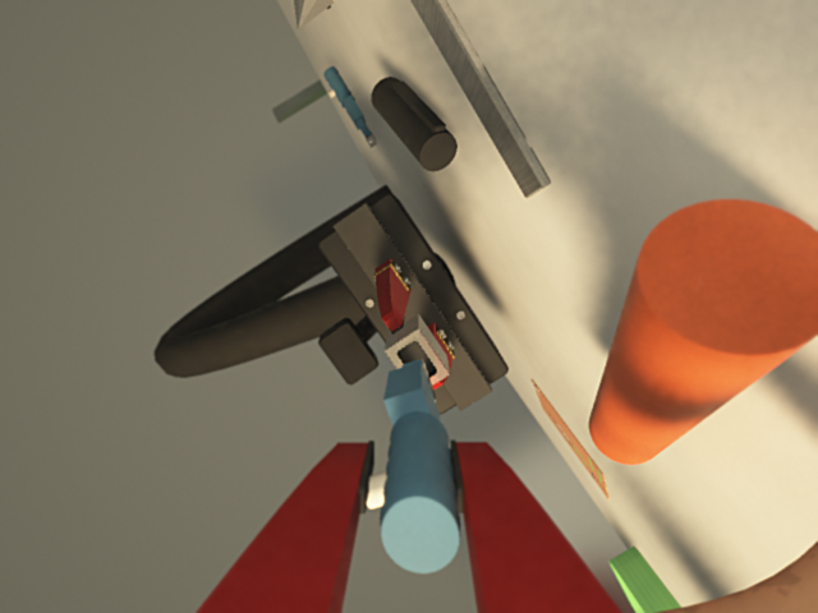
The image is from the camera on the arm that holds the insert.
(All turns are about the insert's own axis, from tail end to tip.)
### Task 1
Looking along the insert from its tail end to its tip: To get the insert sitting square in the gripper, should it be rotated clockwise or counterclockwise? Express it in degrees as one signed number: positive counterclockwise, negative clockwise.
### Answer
-17.9
